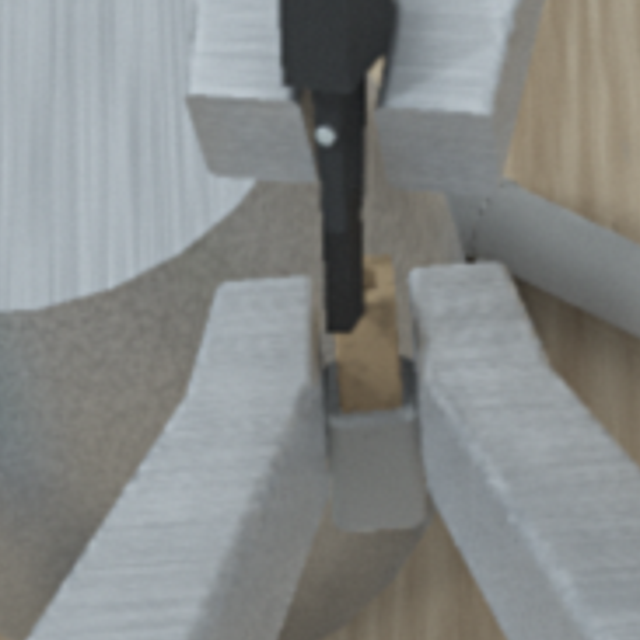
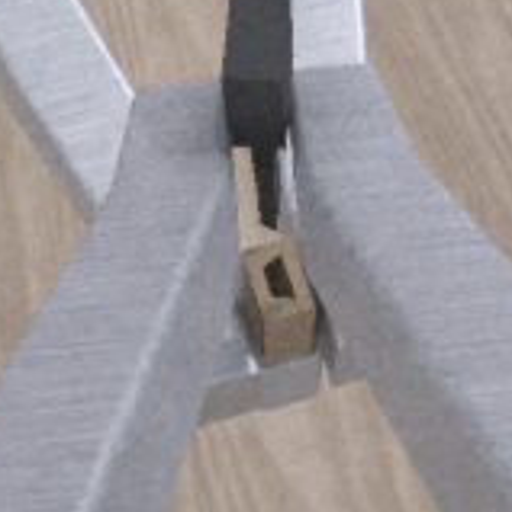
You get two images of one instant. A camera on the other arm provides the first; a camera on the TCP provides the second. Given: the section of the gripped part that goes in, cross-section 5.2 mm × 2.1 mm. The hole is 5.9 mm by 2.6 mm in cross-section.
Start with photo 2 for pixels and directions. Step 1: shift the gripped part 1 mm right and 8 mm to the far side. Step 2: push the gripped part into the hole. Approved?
Not yet. That move goes the wrong way. Tilt the gripped part's back end 3° right, pivoting on its tip. Twist it 22° counterclockwise, as seen from its back end. Move the gripped part 1 mm right and 8 mm to the near side. Then push it straight in.
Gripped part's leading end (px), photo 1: [347, 322]
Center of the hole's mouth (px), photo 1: [362, 279]
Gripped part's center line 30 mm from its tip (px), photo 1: [337, 5]
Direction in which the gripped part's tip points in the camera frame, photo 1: [0.00, 0.89, 0.45]
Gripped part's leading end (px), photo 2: [270, 212]
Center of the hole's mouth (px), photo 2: [277, 278]
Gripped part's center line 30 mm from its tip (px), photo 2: [259, 74]
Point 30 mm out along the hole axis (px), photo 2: [282, 150]
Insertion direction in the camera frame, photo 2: [-0.03, 0.55, 0.83]
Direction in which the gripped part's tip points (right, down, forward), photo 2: [0.01, 0.56, 0.83]
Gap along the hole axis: 0 mm
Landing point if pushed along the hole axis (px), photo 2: [270, 213]
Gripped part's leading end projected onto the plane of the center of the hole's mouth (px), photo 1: [347, 324]

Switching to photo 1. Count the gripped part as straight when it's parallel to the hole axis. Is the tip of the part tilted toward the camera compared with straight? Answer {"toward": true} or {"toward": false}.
{"toward": false}

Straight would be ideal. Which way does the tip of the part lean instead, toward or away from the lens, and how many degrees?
Away from the lens, 2°
